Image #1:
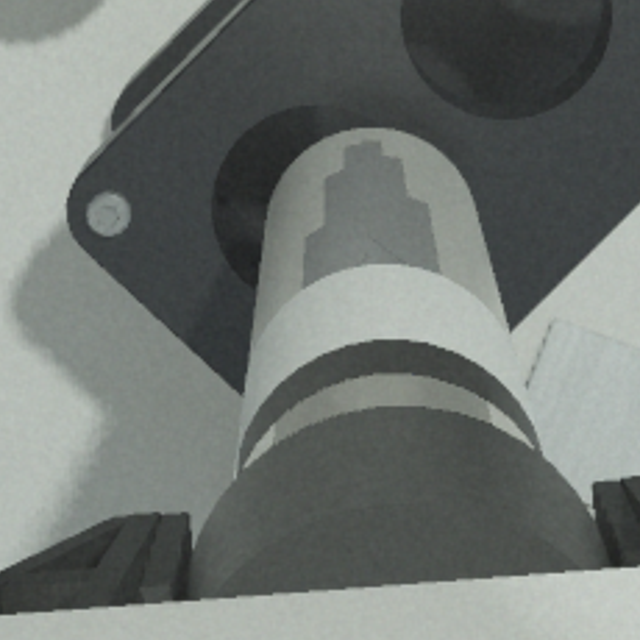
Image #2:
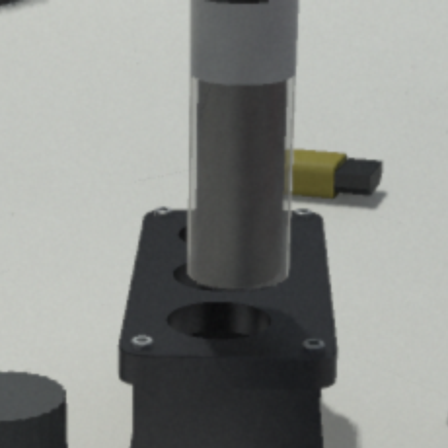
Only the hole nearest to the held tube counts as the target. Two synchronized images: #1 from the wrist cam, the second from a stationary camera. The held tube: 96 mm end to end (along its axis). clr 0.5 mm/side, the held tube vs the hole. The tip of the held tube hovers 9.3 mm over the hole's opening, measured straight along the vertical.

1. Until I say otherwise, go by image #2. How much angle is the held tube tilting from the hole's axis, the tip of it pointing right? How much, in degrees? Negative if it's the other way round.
0

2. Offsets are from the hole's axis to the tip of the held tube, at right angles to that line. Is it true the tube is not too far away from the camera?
No

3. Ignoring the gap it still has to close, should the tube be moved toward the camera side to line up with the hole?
Yes
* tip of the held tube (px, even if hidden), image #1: (371, 229)
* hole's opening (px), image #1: (316, 208)
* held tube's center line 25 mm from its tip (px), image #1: (377, 307)
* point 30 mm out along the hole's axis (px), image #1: (313, 296)
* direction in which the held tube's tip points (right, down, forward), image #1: [-0.02, -0.10, 1.00]
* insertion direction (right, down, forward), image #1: [-0.02, -0.10, 1.00]
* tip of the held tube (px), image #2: (237, 276)
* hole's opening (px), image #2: (218, 320)
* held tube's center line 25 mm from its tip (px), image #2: (240, 171)
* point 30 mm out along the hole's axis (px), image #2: (221, 195)
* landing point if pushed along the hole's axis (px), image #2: (237, 313)
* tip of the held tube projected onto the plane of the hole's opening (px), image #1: (369, 204)

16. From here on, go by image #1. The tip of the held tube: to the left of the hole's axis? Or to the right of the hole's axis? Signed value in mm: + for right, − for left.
6.2

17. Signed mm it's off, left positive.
-6.2 mm

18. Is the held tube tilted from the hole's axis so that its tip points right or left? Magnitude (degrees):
0°
